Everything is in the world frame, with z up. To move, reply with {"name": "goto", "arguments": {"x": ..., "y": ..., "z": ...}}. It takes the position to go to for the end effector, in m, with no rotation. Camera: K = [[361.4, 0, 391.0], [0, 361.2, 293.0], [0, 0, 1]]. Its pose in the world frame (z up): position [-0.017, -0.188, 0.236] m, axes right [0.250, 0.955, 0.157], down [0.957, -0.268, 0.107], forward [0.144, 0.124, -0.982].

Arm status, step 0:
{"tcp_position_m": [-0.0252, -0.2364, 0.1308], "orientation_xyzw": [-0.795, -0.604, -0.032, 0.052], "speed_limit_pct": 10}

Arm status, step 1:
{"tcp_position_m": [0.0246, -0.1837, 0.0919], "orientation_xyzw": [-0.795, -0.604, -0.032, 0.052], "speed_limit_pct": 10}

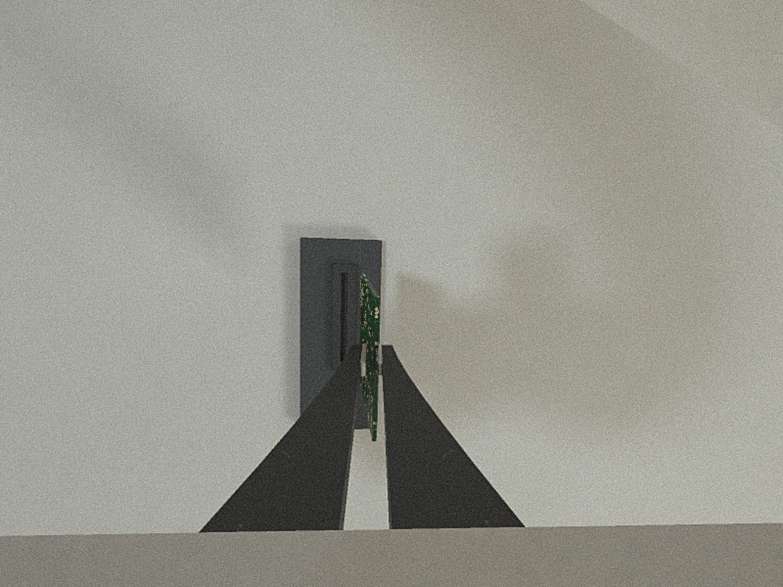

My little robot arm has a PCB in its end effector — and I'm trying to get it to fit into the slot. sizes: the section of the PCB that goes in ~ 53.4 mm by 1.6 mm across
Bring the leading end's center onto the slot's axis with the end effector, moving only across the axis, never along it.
{"name": "goto", "arguments": {"x": 0.0261, "y": -0.1916, "z": 0.0919}}
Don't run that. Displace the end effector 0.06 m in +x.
{"name": "goto", "arguments": {"x": 0.0846, "y": -0.1837, "z": 0.0919}}
